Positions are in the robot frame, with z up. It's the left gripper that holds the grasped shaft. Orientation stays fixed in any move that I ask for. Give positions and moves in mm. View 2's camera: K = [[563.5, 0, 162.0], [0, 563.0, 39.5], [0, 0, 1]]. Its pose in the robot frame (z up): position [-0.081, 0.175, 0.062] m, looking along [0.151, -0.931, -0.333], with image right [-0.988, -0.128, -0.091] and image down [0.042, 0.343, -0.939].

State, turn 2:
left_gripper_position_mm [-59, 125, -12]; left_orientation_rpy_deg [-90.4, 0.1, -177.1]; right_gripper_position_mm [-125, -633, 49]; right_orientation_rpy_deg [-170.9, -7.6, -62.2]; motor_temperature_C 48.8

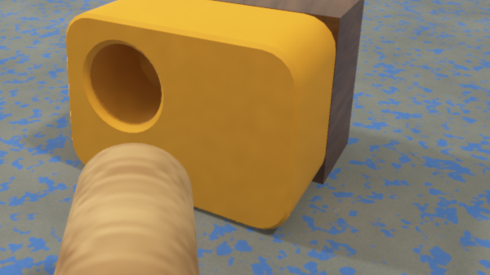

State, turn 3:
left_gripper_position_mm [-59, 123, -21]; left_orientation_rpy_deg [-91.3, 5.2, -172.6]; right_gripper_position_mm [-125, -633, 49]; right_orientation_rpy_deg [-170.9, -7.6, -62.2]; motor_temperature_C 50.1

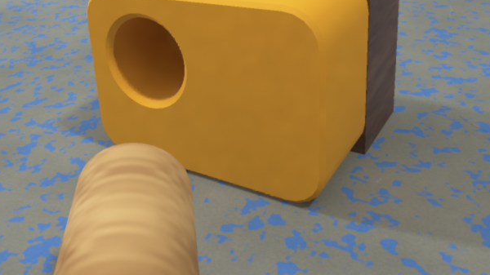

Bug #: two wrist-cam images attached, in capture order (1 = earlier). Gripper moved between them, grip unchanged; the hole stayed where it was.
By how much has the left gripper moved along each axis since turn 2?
[0, -2, -9]
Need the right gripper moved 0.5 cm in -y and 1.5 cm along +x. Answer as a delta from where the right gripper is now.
[15, -5, 0]
